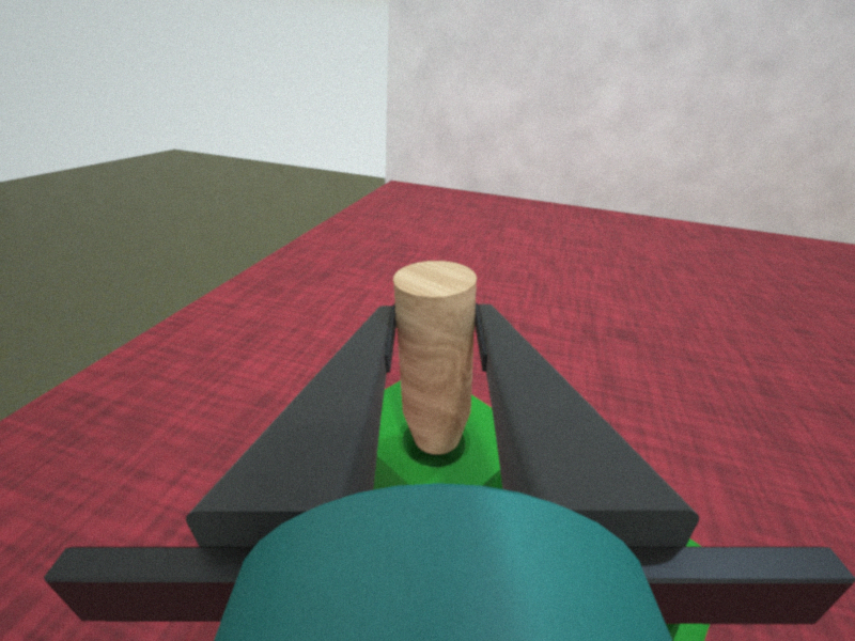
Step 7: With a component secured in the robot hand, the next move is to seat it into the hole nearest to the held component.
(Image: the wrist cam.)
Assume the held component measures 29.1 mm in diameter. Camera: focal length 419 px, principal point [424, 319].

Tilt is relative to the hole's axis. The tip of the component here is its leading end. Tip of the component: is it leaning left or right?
Right.
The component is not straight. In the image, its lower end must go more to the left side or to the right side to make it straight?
left
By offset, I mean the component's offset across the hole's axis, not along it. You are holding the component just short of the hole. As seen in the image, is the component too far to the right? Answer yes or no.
Yes
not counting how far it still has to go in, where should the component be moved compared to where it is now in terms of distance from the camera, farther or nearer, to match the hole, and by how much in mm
farther, 6 mm
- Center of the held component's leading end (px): [437, 436]
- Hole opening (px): [434, 438]
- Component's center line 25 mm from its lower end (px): [436, 393]
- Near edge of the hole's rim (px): [431, 463]
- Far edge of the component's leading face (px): [438, 419]
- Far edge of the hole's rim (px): [437, 415]
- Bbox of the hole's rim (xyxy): [402, 415, 466, 463]
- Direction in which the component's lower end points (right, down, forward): [0.03, 0.86, 0.52]
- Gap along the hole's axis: 8 mm
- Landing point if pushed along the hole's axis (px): [435, 448]
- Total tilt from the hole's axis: 5 degrees
